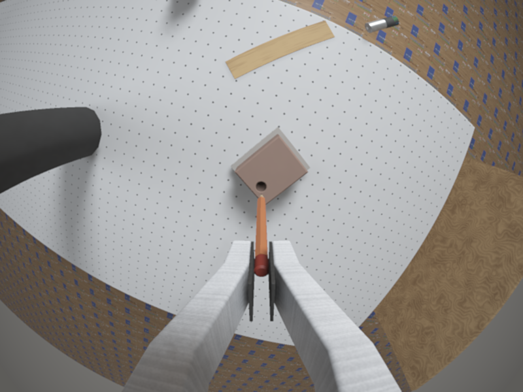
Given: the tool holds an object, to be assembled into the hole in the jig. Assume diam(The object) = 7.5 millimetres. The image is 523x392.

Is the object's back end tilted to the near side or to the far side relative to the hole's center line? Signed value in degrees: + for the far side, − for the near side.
0
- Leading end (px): (261, 194)
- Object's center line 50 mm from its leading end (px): (261, 215)
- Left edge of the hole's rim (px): (255, 186)
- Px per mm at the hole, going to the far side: 0.9
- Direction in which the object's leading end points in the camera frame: [0.00, -0.33, 0.95]
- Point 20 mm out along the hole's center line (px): (261, 192)
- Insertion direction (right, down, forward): [0.00, -0.33, 0.95]
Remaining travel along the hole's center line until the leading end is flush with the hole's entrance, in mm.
Unclear at this size: probably 16 to 41 mm. A closer look would settle it.
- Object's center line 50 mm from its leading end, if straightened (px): (261, 215)
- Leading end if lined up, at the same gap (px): (260, 194)
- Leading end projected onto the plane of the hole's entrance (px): (261, 186)
